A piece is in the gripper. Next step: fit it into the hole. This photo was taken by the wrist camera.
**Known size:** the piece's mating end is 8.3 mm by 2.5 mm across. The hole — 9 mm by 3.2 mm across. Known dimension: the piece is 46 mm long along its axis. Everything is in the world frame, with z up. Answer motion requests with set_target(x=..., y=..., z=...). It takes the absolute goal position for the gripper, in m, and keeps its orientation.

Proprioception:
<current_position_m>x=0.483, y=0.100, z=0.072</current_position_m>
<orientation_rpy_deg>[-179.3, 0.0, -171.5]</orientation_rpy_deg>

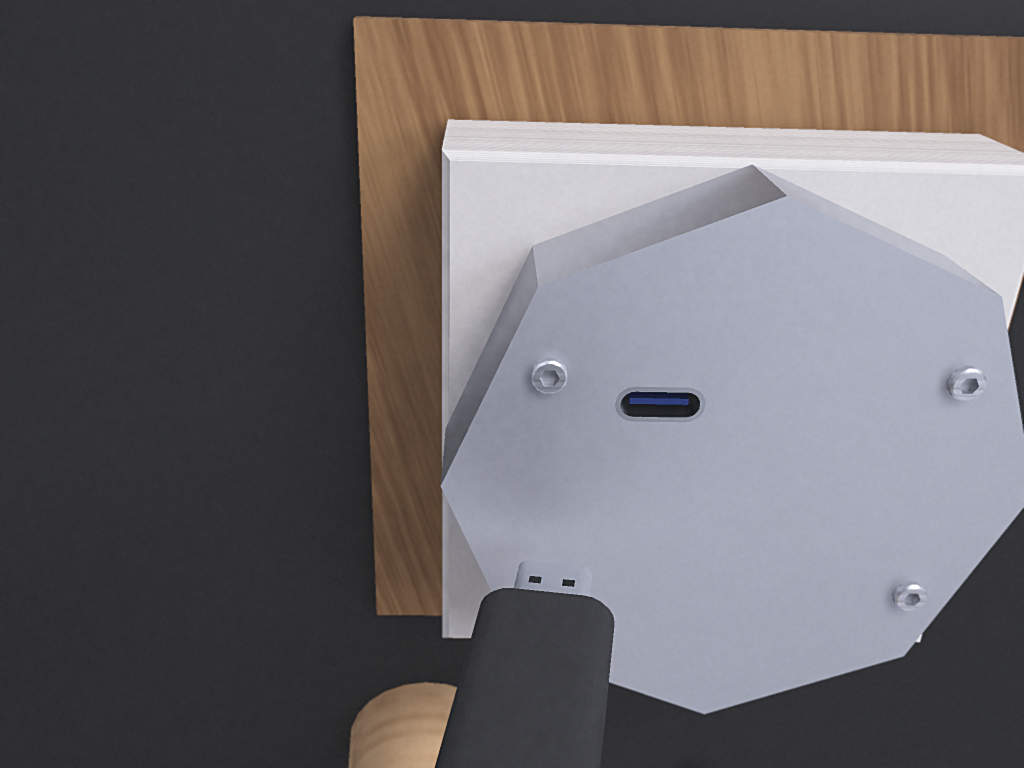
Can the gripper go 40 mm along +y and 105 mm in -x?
set_target(x=0.378, y=0.140, z=0.072)
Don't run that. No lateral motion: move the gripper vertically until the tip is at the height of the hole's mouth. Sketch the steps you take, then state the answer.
Now at x=0.483, y=0.100, z=0.072
Move by x=0.000, y=0.000, z=-0.008
x: 0.483 + 0.000 = 0.483
y: 0.100 + 0.000 = 0.100
z: 0.072 - 0.008 = 0.064
Answer: set_target(x=0.483, y=0.100, z=0.064)
